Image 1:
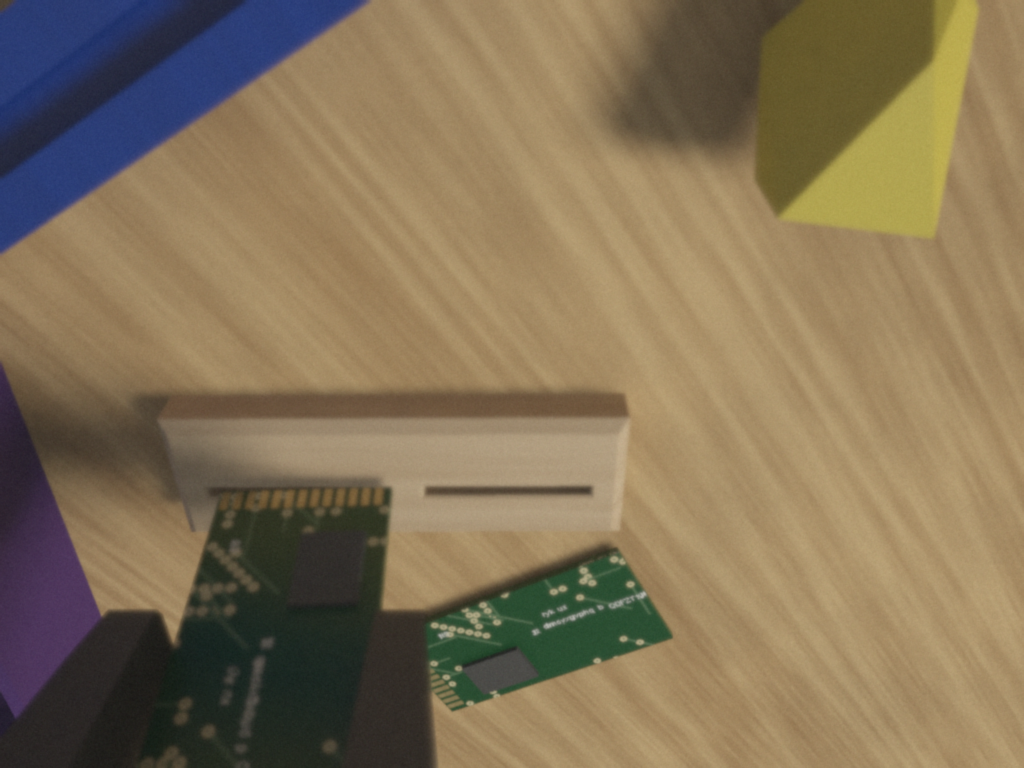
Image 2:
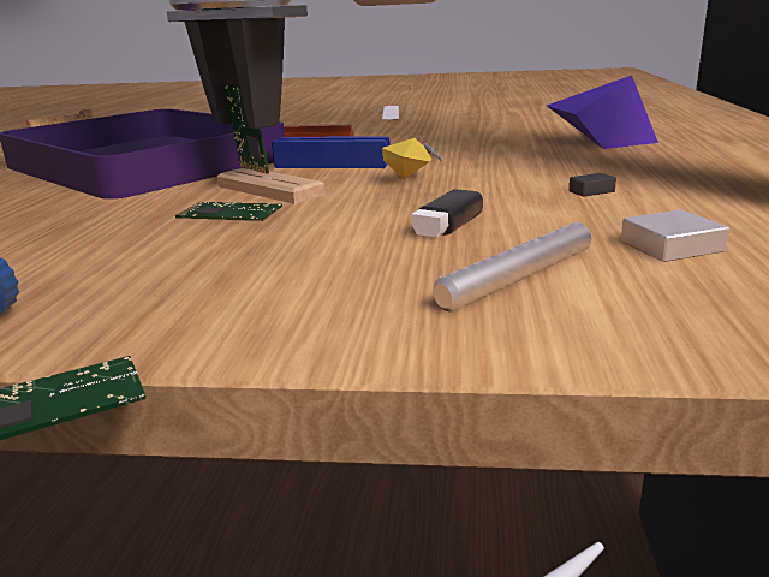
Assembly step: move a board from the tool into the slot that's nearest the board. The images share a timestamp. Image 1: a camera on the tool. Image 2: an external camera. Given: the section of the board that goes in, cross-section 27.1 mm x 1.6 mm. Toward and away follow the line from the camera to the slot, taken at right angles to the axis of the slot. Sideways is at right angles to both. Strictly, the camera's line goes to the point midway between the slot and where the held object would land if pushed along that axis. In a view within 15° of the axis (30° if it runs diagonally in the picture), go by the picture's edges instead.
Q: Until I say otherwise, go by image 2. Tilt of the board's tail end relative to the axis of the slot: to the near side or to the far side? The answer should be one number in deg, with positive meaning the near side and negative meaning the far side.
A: +5.5
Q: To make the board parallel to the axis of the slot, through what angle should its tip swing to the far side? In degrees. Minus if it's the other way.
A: -5.5
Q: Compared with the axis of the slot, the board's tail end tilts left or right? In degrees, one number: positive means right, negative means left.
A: -3.3
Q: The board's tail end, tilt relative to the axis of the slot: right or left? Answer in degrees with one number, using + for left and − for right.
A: +3.3
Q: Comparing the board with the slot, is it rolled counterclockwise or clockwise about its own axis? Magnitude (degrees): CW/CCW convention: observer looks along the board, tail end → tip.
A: Clockwise, 0.3°
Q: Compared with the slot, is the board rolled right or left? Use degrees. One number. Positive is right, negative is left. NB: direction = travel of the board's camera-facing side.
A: -0.3
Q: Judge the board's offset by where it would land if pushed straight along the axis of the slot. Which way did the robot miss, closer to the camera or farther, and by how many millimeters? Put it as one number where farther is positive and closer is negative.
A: -1.5 mm
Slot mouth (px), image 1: (290, 493)
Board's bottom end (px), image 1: (307, 491)
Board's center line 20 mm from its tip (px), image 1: (287, 595)
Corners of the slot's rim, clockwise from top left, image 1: (205, 488), (373, 488), (375, 497), (208, 498)
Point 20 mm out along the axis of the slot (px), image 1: (259, 585)
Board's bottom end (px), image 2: (254, 170)
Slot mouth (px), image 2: (248, 173)
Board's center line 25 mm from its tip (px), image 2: (247, 131)
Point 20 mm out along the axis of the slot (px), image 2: (244, 142)
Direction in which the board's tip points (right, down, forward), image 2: [0.07, 0.87, 0.48]
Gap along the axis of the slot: 2.3 mm
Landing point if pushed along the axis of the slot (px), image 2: (254, 173)
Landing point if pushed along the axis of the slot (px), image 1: (310, 481)
